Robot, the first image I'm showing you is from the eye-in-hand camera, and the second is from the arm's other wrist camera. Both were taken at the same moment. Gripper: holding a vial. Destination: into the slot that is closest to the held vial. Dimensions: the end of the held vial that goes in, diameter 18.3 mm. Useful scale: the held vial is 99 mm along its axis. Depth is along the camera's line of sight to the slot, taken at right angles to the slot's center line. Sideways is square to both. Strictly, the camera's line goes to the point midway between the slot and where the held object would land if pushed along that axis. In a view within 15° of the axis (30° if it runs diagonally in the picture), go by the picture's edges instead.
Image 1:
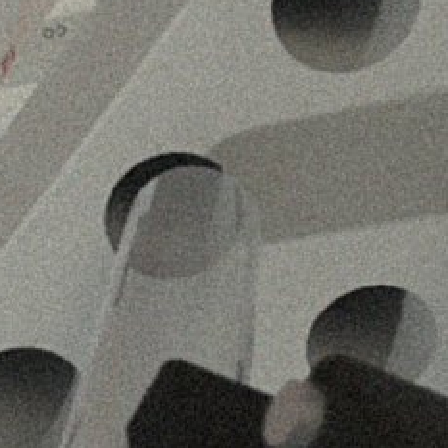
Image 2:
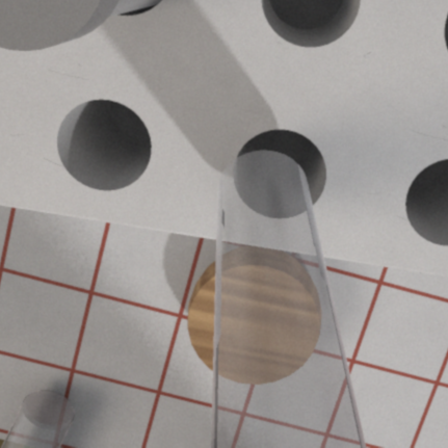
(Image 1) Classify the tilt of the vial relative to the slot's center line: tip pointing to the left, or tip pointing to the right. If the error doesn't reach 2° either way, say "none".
right
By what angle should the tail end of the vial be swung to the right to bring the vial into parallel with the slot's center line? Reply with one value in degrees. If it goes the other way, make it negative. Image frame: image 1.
12
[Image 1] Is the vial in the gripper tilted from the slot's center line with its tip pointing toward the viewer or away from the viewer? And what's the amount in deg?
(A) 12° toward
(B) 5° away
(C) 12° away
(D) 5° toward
B
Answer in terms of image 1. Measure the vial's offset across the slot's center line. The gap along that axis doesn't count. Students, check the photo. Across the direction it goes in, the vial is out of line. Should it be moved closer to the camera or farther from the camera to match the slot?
Farther
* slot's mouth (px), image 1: [173, 217]
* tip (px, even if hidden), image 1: [194, 225]
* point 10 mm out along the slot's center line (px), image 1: [182, 246]
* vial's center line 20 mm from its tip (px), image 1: [182, 289]
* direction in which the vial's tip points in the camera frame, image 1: [0.21, -0.45, 0.87]
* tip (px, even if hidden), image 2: [262, 188]
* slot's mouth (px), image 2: [279, 174]
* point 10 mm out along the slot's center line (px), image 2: [279, 189]
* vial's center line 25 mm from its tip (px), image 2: [269, 261]
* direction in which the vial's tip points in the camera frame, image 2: [-0.09, -0.42, 0.90]
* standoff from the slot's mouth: 9.8 mm
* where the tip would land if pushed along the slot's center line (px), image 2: [264, 174]
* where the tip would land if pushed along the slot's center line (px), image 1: [184, 198]
